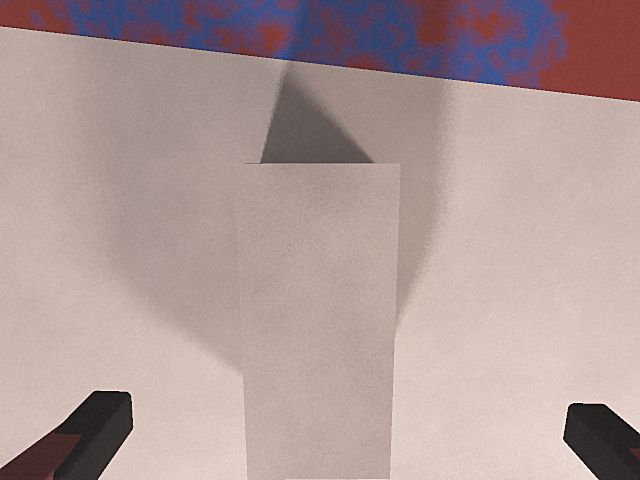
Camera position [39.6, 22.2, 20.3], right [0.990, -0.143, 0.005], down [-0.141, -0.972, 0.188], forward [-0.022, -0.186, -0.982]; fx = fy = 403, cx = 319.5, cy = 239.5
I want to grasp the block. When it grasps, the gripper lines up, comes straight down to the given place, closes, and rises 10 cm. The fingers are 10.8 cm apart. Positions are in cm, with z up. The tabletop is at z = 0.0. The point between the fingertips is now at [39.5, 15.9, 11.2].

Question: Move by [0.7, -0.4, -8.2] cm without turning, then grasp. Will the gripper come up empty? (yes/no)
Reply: no

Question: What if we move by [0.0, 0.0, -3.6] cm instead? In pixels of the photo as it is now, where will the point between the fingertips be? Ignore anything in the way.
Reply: [341, 350]

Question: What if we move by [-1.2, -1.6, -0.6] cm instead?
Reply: [313, 461]

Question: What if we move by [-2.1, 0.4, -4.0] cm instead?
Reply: [280, 342]

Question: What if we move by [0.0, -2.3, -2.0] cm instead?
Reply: [354, 440]

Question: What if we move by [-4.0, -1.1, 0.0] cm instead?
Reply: [202, 474]

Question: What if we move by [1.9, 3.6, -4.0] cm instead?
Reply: [384, 235]
